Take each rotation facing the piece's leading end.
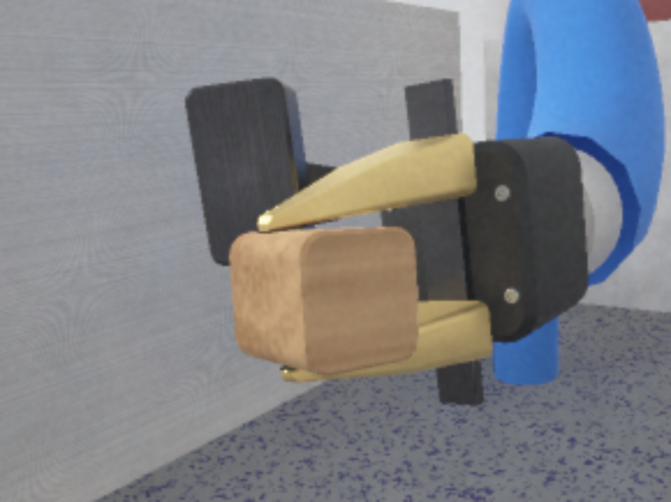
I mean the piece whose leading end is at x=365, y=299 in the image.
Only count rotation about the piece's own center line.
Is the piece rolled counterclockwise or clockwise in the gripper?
Clockwise

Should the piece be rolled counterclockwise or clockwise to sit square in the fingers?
Counterclockwise
